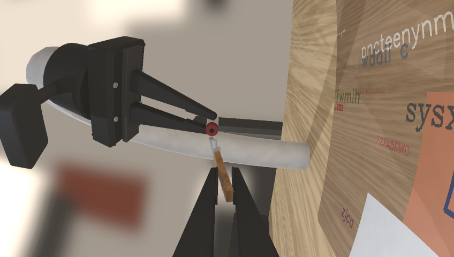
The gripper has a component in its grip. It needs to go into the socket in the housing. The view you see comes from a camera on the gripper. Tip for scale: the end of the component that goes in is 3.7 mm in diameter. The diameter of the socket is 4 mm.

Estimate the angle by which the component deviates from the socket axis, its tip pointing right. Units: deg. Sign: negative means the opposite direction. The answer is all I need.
-11.4

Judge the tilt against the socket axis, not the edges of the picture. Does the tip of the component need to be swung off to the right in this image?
Yes.

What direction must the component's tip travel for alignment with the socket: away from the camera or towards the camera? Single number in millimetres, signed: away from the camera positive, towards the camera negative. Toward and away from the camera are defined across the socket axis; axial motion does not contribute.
-1.1
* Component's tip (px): (211, 138)
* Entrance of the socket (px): (211, 130)
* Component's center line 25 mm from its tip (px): (217, 156)
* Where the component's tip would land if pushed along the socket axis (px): (211, 131)
